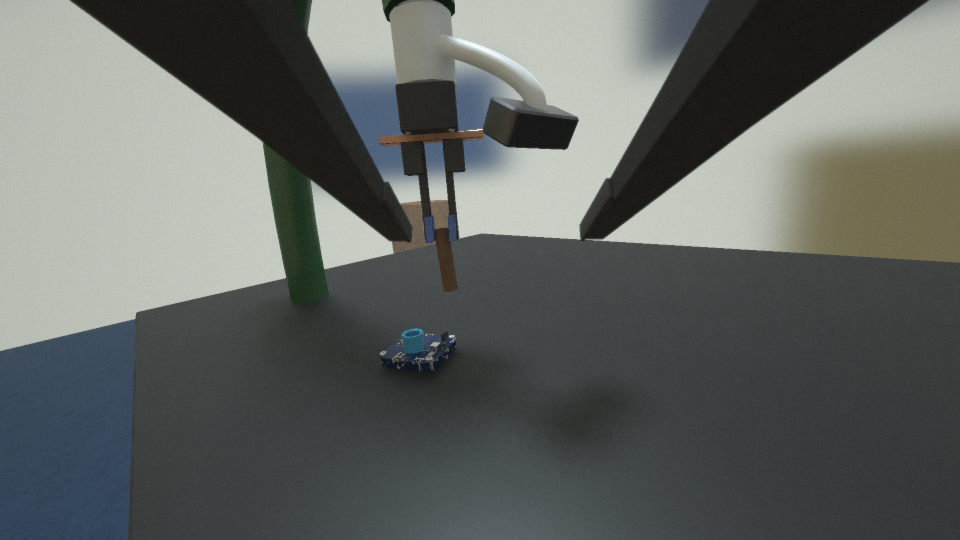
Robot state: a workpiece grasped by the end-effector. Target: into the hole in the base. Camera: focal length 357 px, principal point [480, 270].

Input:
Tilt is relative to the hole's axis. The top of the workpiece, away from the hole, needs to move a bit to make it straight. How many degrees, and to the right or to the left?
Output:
2.2° to the right

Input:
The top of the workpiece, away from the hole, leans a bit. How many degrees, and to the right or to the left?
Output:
2.2° to the left

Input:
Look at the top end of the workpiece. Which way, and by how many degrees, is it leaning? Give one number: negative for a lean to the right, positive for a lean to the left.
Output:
+2.2°

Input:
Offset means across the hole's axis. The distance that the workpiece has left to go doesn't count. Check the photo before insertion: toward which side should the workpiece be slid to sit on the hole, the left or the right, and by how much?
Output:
The left, 40.7 mm

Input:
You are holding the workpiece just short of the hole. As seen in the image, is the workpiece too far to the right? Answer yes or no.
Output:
Yes
